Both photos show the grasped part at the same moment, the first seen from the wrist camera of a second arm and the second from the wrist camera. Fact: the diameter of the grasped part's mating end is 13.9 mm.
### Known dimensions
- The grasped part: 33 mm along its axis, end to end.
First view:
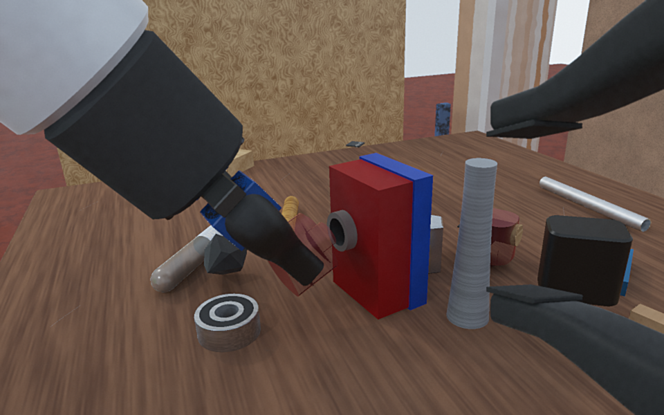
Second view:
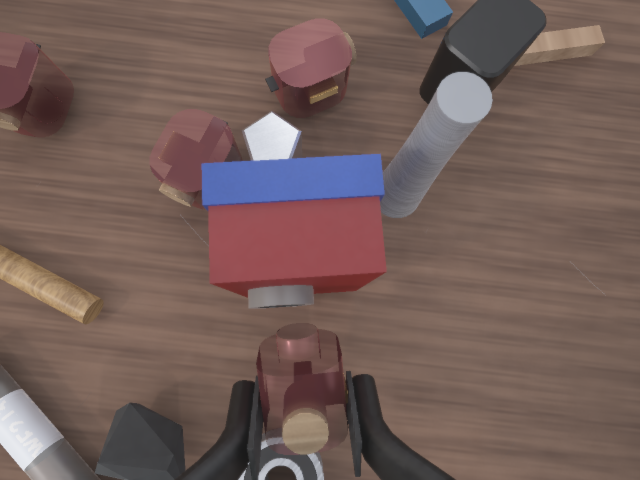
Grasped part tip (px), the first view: [328, 232]
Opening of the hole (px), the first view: [337, 232]
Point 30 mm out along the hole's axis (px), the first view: [287, 246]
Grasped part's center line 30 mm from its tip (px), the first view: [282, 266]
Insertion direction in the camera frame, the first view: [0.86, -0.23, 0.46]
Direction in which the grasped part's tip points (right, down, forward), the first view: [0.77, -0.56, 0.31]
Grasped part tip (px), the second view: [296, 330]
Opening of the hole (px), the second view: [281, 306]
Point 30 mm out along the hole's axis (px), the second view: [286, 400]
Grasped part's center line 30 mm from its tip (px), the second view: [305, 413]
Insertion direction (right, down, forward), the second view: [-0.07, -0.98, 0.19]
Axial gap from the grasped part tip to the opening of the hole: 8.3 mm
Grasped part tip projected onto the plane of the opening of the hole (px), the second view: [295, 304]
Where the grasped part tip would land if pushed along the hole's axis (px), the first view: [341, 228]

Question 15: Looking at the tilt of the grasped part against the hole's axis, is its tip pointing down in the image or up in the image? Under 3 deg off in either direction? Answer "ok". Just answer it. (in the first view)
Up

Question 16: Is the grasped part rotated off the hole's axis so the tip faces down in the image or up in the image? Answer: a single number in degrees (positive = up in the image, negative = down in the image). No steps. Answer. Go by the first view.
20

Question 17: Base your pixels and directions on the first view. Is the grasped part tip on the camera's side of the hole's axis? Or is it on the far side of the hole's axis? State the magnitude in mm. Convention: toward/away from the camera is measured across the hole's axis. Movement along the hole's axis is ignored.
Camera's side, 6.1 mm

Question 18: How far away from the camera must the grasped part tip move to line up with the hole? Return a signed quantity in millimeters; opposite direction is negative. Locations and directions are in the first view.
6.1

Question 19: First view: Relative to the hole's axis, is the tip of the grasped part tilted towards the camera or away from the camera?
Towards
